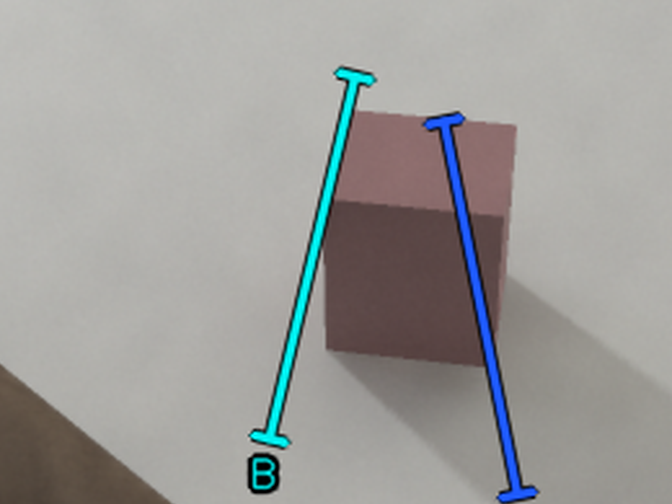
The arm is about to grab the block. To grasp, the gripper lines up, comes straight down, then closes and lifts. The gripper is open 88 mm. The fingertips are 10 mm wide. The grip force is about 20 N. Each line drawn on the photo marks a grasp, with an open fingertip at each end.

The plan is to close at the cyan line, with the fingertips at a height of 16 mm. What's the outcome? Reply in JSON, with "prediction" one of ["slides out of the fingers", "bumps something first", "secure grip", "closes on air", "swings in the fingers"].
{"prediction": "secure grip"}
